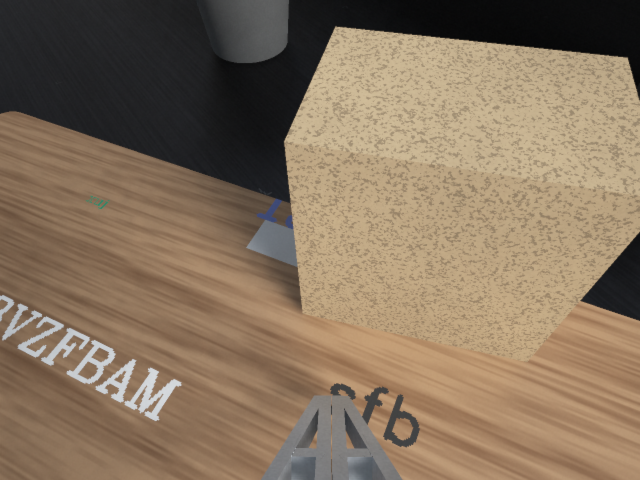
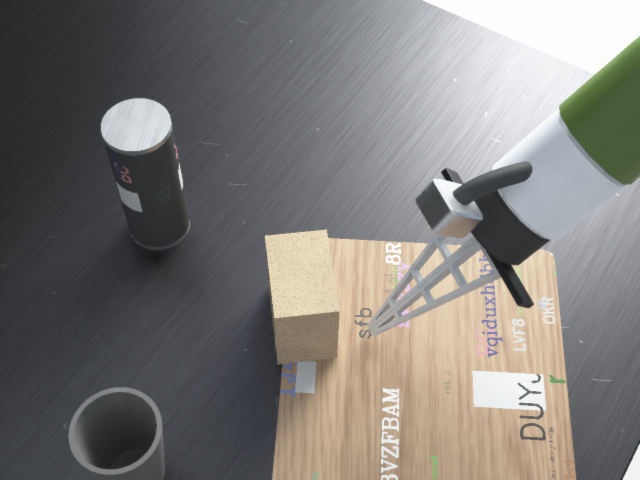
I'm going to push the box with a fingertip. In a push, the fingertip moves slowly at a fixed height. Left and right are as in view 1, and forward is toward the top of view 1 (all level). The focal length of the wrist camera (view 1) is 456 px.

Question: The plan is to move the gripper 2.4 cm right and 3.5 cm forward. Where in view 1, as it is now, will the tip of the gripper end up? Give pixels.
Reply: (402, 295)

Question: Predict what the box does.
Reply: It slides along with almost no turn.

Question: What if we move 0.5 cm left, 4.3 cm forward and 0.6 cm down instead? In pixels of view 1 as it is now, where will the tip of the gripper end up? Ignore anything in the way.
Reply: (316, 285)

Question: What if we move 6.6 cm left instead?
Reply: (101, 405)

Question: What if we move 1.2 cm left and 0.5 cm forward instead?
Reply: (290, 388)
